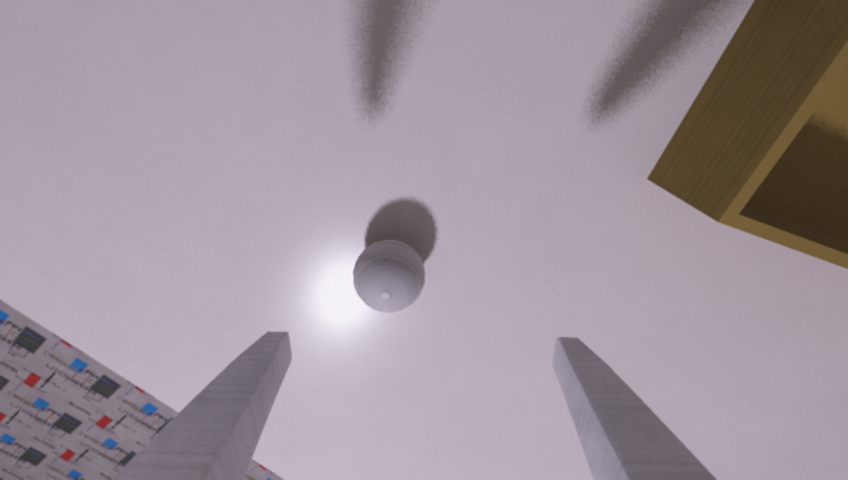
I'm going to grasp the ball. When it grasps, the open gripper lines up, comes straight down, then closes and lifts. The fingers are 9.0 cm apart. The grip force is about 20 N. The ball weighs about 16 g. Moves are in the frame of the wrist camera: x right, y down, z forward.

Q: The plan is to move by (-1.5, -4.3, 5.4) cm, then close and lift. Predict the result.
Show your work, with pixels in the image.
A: Open fingertips: (295, 224) and (486, 228)
Their height above the table: 2.3 cm
Way in: clear.
Between the pads: nothing. They close 0.6 cm to the side of it.
Answer: The fingers miss it, and close on air.

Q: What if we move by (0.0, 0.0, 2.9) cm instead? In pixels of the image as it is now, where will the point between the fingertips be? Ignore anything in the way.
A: (422, 328)

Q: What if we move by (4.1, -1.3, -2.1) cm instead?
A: (564, 321)

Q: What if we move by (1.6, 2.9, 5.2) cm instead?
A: (457, 380)

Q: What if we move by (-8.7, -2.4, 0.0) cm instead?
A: (166, 276)
